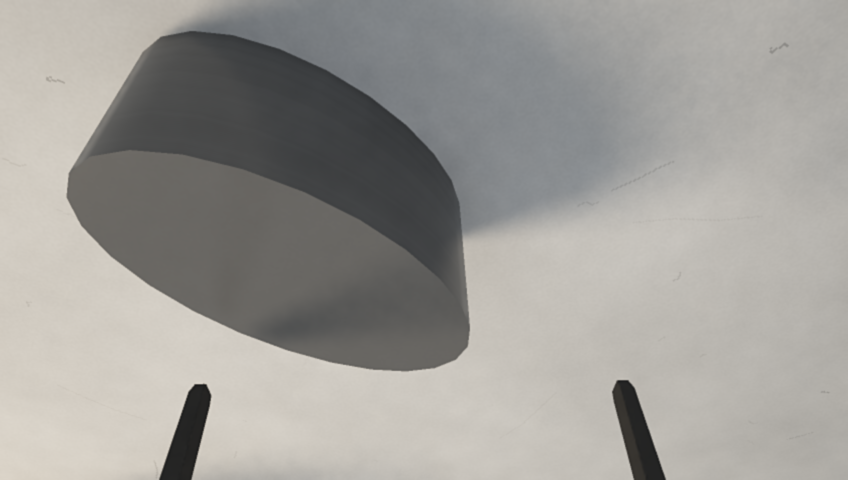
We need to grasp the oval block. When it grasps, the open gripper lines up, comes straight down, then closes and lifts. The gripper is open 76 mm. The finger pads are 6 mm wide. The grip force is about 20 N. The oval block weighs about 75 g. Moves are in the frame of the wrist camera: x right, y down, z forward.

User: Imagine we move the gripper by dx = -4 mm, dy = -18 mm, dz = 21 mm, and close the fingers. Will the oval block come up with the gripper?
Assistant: No.

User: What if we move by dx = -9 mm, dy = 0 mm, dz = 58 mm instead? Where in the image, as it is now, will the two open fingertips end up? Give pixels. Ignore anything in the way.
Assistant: [249, 339] and [518, 337]
